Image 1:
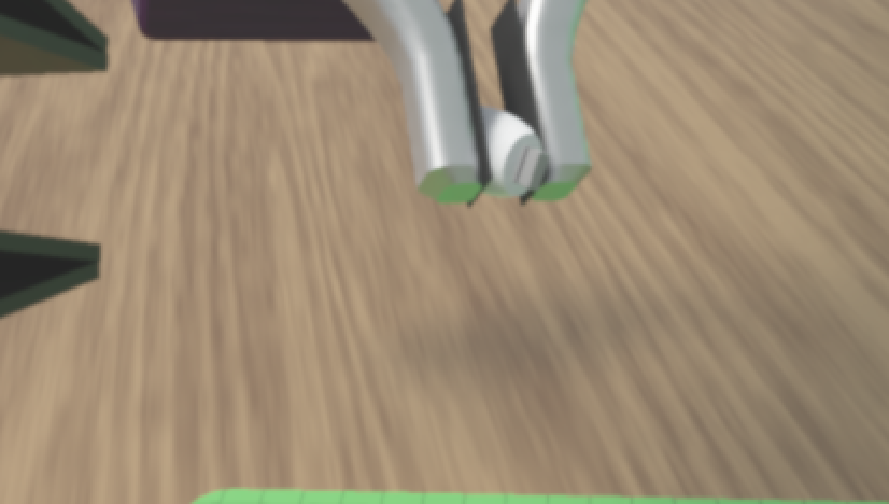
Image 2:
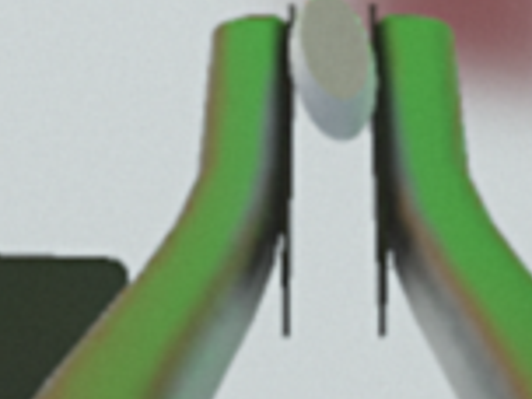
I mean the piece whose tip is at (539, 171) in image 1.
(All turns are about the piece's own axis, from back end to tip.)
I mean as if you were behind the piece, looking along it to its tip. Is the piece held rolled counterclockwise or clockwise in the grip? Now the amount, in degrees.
Counterclockwise, 16°

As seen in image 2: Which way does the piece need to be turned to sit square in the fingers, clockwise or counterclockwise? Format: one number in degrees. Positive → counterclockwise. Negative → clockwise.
-16
